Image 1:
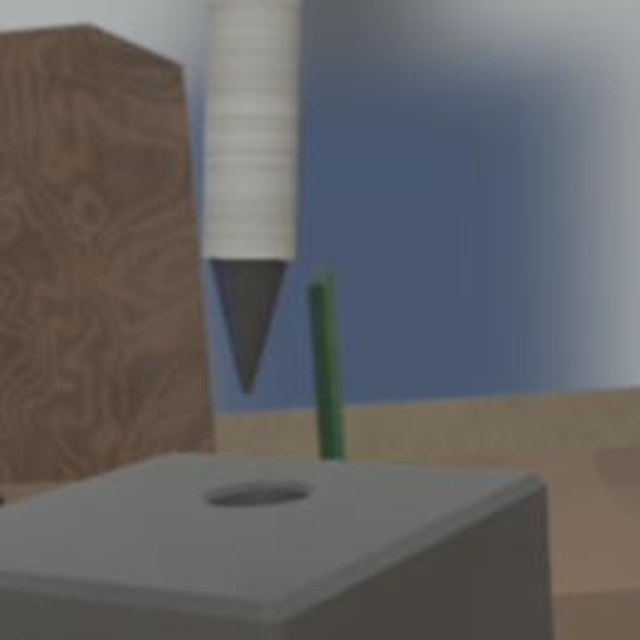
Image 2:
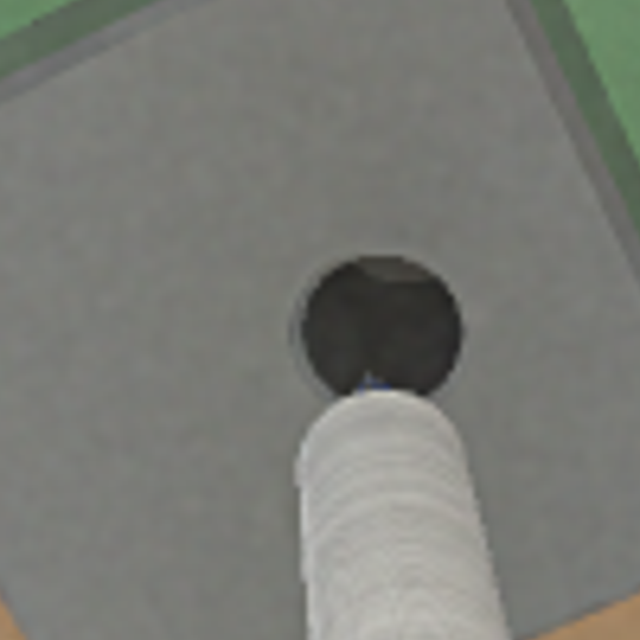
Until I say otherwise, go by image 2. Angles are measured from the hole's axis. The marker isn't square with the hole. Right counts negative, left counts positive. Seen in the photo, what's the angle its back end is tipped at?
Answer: -7°

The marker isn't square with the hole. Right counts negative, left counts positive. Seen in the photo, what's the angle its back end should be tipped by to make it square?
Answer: 7°

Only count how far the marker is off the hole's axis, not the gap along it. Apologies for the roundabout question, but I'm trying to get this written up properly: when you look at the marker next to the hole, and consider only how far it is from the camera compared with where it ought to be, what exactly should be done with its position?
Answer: Move it farther from the camera

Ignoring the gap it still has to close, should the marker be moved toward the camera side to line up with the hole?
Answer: No
